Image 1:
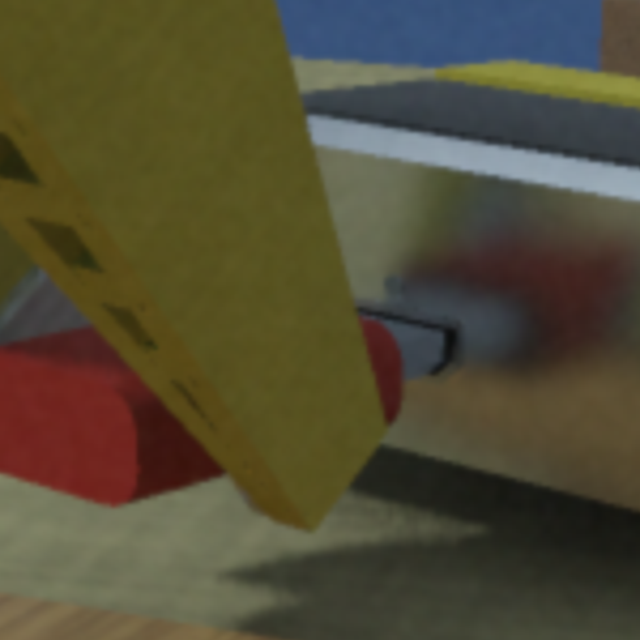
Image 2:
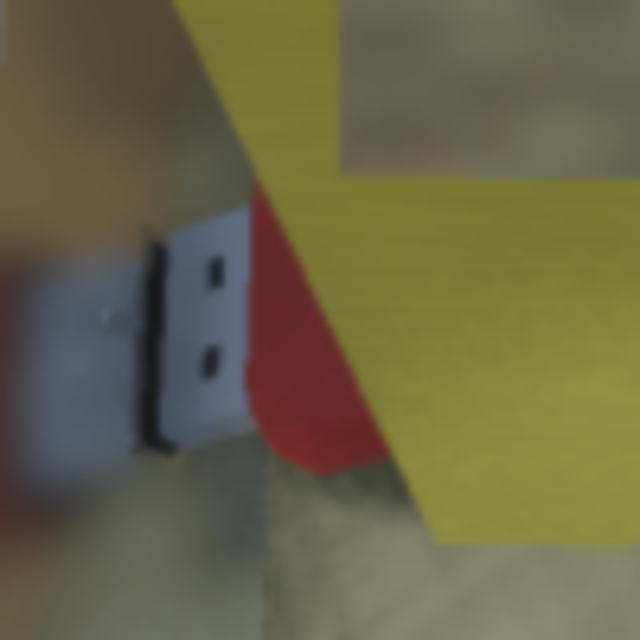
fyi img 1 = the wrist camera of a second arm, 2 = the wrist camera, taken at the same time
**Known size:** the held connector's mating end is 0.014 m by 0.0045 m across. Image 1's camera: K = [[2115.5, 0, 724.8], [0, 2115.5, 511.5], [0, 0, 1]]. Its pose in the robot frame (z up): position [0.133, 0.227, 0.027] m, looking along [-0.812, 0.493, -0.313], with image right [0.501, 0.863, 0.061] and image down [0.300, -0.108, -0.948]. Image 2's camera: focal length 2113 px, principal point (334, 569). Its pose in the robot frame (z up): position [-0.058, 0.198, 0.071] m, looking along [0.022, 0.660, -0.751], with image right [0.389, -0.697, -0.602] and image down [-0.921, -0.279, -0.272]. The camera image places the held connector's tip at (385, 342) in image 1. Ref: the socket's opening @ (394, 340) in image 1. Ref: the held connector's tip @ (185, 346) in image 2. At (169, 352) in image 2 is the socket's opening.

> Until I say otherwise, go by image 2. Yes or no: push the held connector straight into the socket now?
Yes. It's lined up and straight, so push it straight in.

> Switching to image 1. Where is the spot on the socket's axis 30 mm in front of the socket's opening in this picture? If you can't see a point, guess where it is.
(151, 403)

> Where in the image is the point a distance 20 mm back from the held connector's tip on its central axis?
(228, 381)

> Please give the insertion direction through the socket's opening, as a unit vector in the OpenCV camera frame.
[0.53, -0.24, 0.81]

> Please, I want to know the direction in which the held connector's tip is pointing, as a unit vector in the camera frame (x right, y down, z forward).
[0.53, -0.23, 0.81]

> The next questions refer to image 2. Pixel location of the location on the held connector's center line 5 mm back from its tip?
(245, 327)

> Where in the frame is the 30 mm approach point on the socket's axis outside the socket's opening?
(569, 225)

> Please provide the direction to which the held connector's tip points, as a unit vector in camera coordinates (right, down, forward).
[-0.80, 0.18, 0.58]

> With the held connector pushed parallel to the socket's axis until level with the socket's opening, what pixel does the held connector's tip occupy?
(169, 351)

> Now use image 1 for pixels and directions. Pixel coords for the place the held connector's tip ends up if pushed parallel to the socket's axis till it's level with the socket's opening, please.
(395, 339)

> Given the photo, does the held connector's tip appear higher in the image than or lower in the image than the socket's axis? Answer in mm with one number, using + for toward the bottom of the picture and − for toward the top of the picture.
-0.1
